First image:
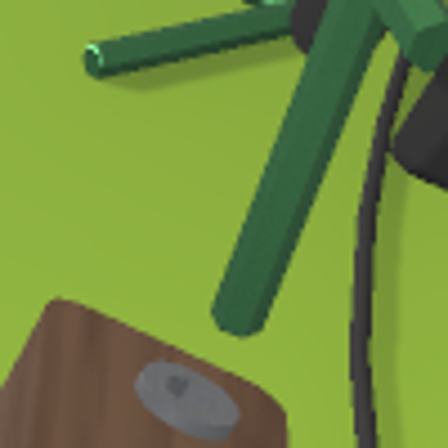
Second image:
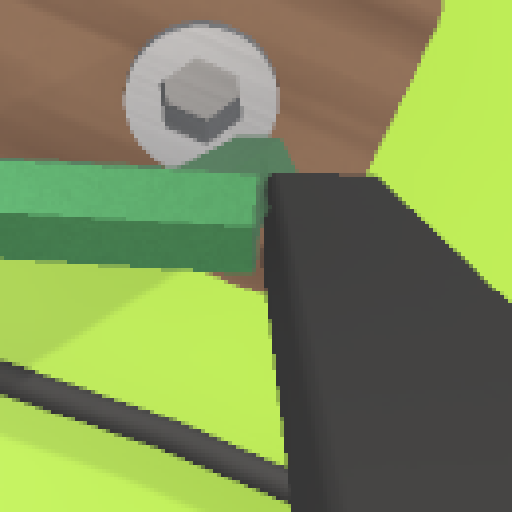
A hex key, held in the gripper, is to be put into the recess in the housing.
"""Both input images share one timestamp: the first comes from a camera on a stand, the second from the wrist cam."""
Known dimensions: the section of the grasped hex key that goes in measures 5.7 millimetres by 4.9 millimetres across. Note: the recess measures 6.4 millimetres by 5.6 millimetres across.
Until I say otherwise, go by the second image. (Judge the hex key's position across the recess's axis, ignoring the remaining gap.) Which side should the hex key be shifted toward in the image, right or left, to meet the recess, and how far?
Left, 4.0 mm
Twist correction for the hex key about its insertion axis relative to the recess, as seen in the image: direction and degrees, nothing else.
clockwise 21°
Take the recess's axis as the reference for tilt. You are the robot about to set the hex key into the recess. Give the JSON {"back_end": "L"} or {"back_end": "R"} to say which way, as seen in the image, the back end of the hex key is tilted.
{"back_end": "L"}
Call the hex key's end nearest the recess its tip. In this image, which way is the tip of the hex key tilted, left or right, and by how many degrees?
Right, 5 degrees
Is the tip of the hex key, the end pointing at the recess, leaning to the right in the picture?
Yes
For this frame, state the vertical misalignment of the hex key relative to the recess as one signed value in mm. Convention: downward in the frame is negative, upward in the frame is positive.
-3.2 mm
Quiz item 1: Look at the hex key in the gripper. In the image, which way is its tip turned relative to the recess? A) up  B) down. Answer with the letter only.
B
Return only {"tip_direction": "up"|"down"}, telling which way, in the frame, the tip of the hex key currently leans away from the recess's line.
{"tip_direction": "down"}
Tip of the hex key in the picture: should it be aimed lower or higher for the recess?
higher
